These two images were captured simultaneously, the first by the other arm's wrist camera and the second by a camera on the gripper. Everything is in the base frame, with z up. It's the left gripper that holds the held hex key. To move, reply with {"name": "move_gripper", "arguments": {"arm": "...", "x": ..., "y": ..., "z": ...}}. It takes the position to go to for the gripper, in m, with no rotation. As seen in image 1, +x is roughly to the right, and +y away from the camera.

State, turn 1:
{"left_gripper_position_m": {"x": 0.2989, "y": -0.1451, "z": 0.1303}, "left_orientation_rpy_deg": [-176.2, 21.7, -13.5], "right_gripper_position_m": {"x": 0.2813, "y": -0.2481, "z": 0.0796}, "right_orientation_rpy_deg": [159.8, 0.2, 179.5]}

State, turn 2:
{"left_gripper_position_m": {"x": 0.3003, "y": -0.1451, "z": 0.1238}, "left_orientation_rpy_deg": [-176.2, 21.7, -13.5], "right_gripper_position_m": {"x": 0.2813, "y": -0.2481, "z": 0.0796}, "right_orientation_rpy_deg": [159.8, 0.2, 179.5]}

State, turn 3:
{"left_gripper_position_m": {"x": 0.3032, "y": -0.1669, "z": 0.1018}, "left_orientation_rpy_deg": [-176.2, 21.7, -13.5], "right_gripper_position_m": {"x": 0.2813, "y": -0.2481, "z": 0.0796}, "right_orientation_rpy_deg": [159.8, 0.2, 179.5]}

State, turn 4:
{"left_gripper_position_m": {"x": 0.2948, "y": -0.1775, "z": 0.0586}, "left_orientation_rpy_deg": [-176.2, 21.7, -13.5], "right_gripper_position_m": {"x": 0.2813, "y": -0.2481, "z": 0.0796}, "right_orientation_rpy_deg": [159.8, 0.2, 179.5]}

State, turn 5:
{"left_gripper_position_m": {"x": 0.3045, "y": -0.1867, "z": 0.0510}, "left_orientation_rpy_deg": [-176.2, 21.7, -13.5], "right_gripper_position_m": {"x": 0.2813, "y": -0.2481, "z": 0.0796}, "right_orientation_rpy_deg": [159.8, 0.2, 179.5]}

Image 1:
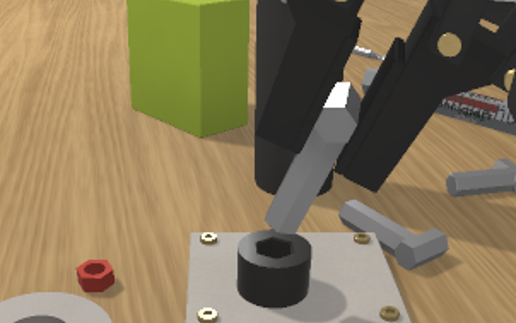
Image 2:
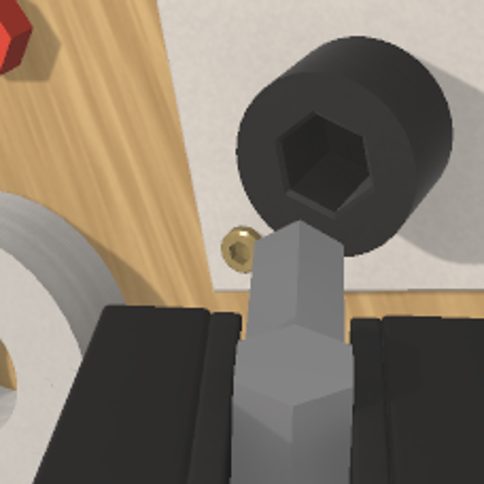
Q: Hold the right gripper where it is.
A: {"name": "move_gripper", "arguments": {"arm": "right", "x": 0.2813, "y": -0.2481, "z": 0.0796}}
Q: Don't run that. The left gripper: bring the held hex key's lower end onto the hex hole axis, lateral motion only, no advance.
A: {"name": "move_gripper", "arguments": {"arm": "left", "x": 0.3041, "y": -0.1811, "z": 0.0510}}
